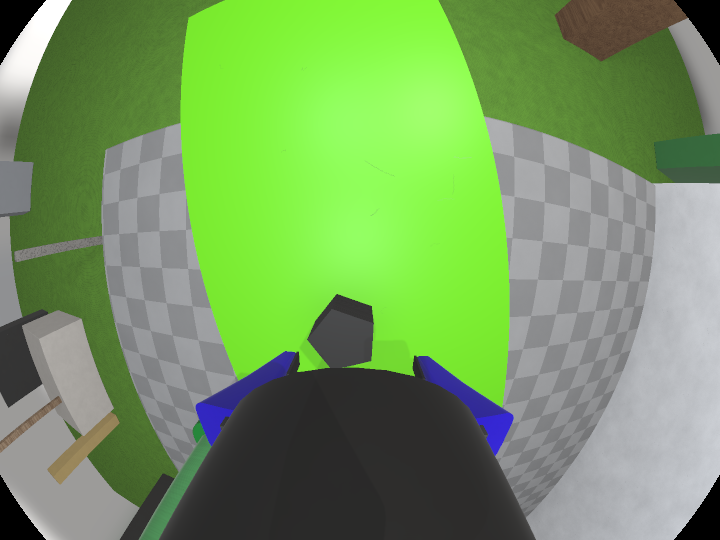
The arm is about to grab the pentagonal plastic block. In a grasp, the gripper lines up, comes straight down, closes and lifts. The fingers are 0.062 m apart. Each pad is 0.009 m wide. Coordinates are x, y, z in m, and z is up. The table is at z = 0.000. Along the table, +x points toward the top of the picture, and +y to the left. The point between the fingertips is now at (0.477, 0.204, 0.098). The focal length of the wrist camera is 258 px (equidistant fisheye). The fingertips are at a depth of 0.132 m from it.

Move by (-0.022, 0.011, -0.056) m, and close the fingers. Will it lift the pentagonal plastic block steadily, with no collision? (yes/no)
no
